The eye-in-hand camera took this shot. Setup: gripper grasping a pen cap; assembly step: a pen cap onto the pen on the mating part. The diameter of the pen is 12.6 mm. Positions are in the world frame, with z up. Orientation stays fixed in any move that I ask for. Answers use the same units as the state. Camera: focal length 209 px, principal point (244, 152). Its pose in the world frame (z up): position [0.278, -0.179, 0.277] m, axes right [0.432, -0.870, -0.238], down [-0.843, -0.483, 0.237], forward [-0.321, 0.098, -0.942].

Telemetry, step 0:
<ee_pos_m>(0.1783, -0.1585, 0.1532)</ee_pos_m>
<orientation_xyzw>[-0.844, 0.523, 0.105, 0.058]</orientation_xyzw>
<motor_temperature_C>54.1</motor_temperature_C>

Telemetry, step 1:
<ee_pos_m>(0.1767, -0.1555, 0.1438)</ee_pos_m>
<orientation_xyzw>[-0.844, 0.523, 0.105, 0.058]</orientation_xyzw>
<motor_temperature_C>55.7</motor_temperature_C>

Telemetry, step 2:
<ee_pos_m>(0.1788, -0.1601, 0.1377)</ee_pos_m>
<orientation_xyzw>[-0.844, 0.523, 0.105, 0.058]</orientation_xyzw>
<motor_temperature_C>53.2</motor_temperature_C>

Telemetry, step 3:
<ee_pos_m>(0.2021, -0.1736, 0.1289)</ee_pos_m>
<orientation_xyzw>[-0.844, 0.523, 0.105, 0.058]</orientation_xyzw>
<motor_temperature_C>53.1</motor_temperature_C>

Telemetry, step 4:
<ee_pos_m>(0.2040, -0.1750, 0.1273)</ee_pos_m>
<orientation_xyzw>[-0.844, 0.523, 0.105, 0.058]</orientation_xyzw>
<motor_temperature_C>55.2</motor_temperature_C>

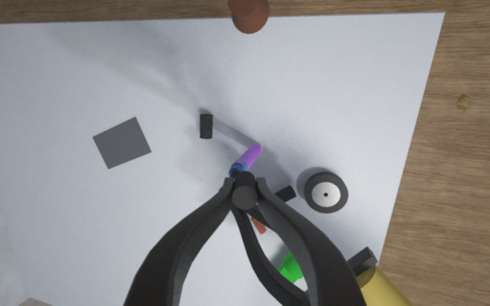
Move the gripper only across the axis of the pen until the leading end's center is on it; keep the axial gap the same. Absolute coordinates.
(0.1999, -0.1637, 0.1273)
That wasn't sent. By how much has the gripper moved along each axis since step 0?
(0.0257, -0.0165, -0.0259)
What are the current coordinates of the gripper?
(0.2040, -0.1750, 0.1273)
